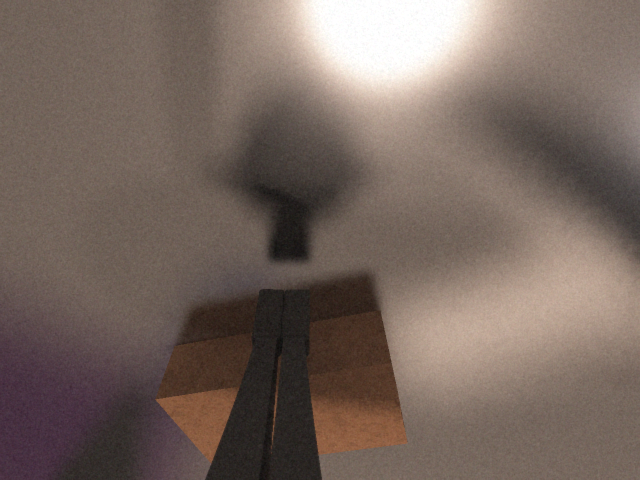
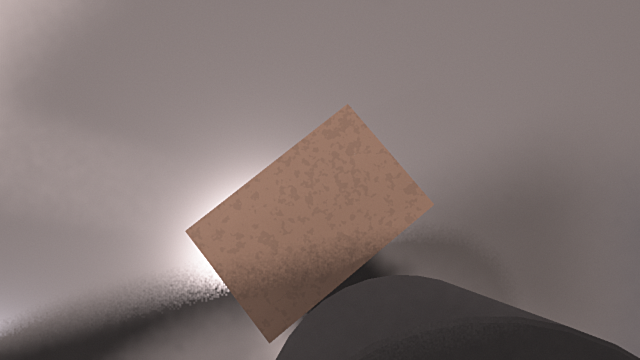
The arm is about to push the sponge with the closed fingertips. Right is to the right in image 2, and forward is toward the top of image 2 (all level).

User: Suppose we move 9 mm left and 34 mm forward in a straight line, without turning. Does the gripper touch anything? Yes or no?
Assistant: Yes
